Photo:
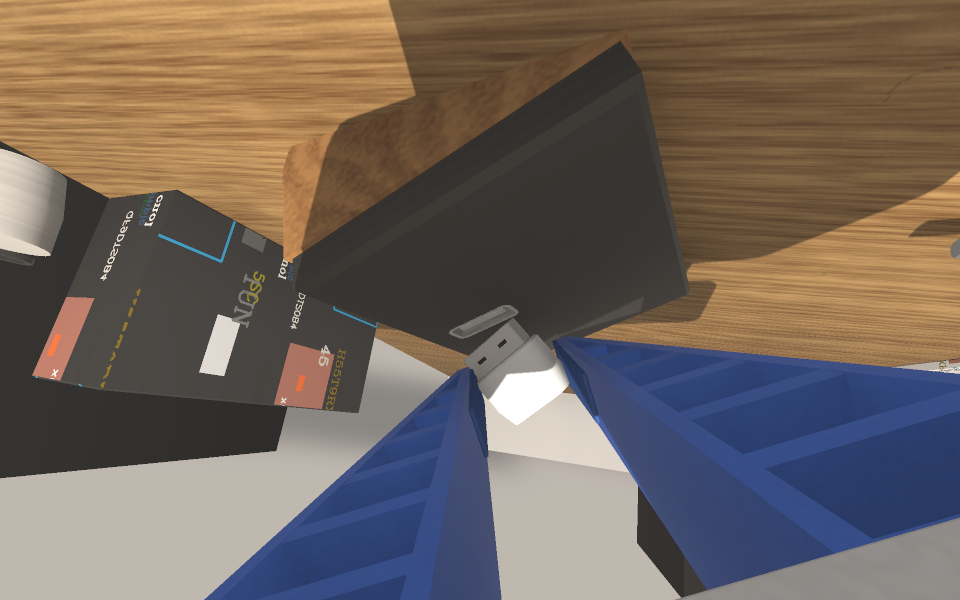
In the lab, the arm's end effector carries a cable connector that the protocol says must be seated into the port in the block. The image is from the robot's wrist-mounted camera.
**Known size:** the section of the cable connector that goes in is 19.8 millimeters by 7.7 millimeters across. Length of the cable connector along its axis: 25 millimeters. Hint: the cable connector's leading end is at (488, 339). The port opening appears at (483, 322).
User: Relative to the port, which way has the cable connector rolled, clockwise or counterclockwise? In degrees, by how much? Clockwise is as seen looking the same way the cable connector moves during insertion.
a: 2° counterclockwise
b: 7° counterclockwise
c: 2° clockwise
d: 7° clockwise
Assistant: b

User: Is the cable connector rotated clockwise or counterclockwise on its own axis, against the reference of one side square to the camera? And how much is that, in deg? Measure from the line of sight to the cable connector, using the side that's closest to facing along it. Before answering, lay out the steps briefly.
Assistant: Across its leading end, its midline runs from (466, 357) to (510, 319)
Square to the camera, that would run from (463, 360) to (512, 318)
So it's rolled about 25° counterclockwise
=> Counterclockwise, 25°

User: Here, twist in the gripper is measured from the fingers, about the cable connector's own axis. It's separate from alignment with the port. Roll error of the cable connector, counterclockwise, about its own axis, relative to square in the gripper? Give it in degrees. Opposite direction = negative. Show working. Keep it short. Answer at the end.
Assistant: Across its leading end, its midline runs from (466, 357) to (510, 319)
Square in the fingers, that would run from (463, 360) to (512, 318)
So it's rolled about 24° counterclockwise
=> 24

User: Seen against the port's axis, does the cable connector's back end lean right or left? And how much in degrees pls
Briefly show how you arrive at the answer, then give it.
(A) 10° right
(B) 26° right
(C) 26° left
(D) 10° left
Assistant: Leading end at (488, 339)
20 mm back along its center line: (531, 389)
If it were straight, that would be at (505, 402)
The difference has a component of 29.5 px right
At about 3.4 px/mm, that's 29.5 / 3.4 = 8.7 mm
Its back end leans asin(8.7 / 20) = 26° that way, so its leading end points left
=> B

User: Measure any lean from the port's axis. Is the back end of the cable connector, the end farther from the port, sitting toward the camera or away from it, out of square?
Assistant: Away from it

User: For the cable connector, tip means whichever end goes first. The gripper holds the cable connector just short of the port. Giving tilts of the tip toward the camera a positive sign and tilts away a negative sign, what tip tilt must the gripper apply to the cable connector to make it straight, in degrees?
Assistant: -20°
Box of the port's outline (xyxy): [450, 305, 516, 337]
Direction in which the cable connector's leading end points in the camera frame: [-0.65, -0.75, 0.12]
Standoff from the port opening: 5.8 mm
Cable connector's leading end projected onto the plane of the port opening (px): (483, 322)
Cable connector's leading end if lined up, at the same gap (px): (488, 339)
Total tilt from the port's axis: 32°
